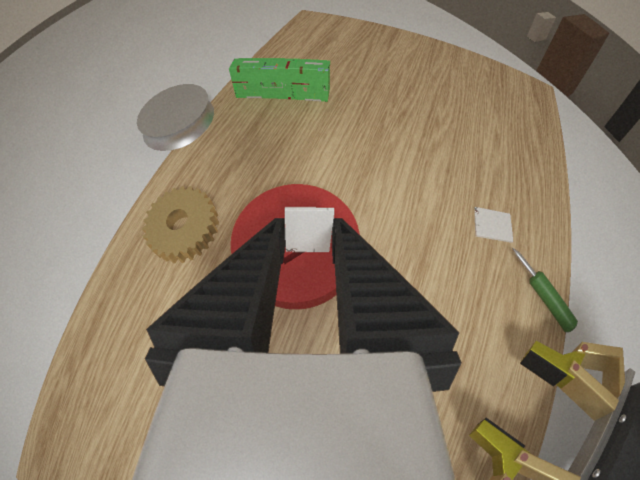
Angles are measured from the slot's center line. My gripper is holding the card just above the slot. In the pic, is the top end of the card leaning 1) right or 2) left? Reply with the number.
1

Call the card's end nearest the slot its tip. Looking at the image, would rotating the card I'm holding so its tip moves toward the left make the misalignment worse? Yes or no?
Yes

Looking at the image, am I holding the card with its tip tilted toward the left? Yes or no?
Yes

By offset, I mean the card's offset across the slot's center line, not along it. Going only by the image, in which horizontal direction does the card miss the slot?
Rightward

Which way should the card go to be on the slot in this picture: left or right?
left

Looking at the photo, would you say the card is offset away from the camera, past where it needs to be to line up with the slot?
No

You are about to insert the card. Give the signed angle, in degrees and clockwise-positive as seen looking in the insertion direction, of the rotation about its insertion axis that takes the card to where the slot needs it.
-33.0°

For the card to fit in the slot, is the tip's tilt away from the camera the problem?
No

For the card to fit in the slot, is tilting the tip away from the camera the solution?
Yes

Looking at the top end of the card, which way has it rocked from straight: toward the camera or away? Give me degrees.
Away from the camera, 15.7°
